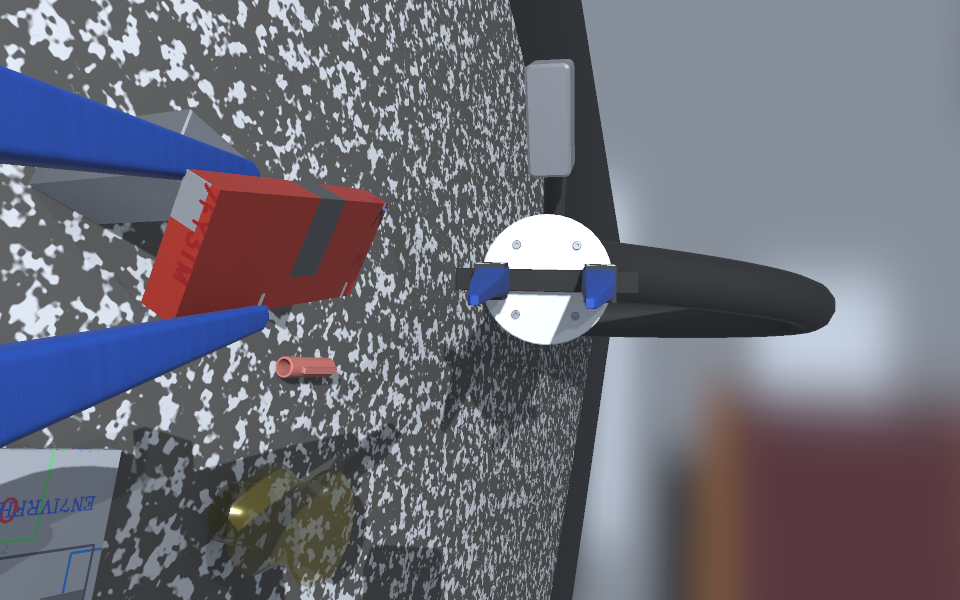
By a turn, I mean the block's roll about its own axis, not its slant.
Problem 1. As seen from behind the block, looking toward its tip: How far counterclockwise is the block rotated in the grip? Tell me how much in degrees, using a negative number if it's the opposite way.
-29.5

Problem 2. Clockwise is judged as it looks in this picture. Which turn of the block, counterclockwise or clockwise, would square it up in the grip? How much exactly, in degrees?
29.5° counterclockwise

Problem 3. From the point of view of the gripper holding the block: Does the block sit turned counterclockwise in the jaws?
no

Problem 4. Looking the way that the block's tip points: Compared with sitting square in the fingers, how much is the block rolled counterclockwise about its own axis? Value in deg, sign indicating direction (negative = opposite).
-29.5
